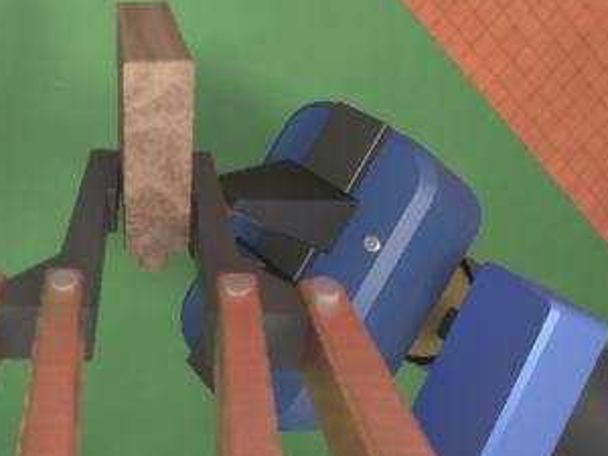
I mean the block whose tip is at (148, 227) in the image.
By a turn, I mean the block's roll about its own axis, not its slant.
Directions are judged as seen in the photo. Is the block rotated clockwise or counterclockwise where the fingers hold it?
Counterclockwise
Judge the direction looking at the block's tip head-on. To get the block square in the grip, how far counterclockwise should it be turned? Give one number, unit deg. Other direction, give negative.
5
